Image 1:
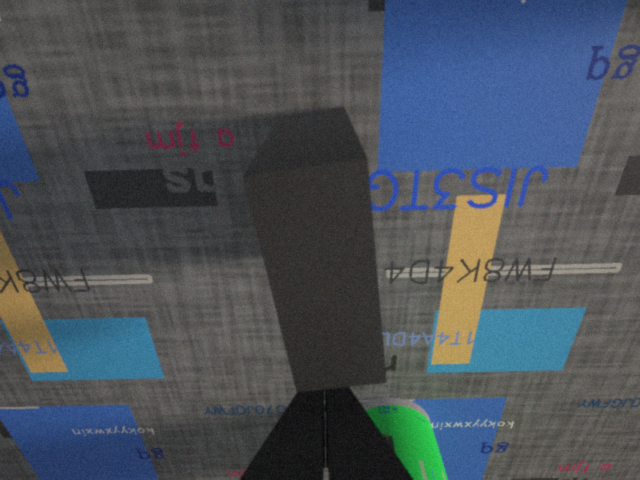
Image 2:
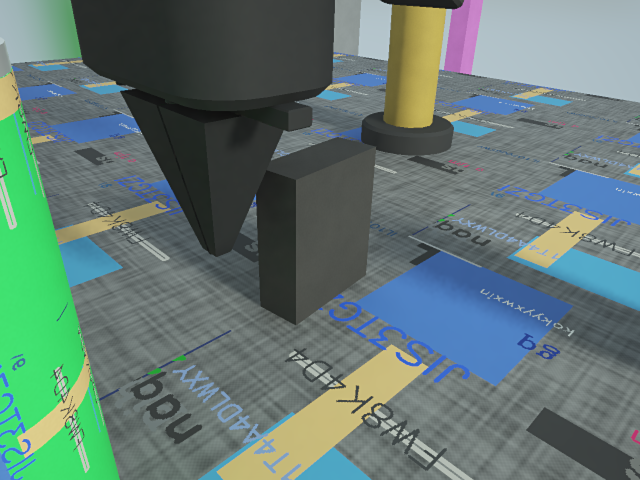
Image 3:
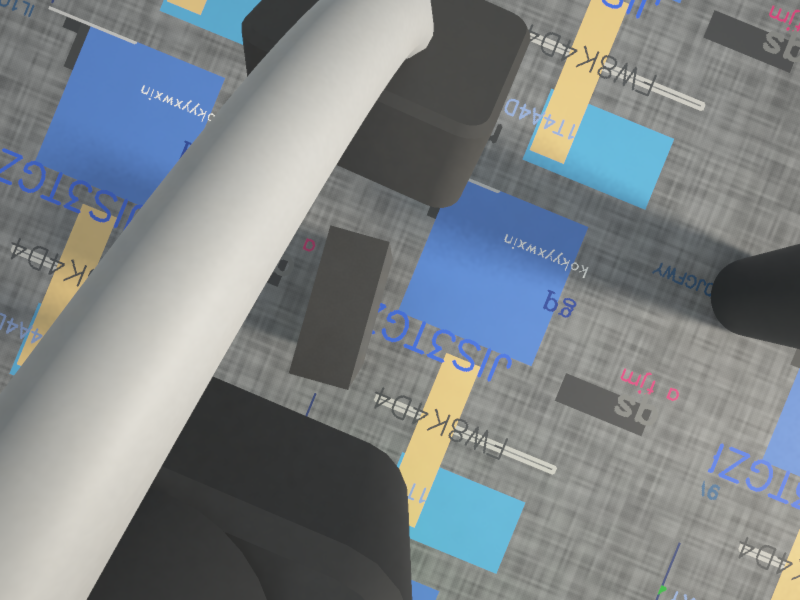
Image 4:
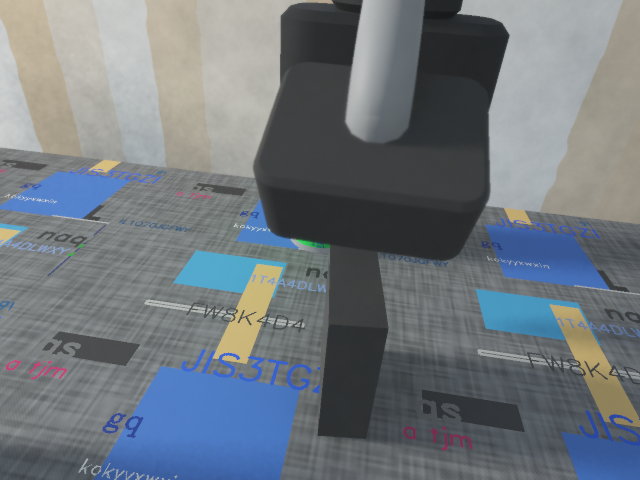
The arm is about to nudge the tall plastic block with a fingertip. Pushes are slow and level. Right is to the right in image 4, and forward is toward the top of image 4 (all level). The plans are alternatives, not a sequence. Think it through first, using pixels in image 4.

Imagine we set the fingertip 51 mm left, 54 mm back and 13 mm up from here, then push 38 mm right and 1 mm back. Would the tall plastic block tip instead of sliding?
Center of mass: [347, 338]
Path: [264, 298] to [344, 304]
The push is 58 mm up, and the edge of the base is 12 mm past the center of mass.
Tipping takes table friction over about 0.2, and most tables have more.
Answer: Yes

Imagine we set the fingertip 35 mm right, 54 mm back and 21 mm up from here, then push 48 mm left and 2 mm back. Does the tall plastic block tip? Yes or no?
Center of mass: [347, 338]
Path: [447, 295] to [344, 293]
The push is 66 mm up, and the edge of the base is 12 mm past the center of mass.
Tipping takes table friction over about 0.2, and most tables have more.
Answer: Yes
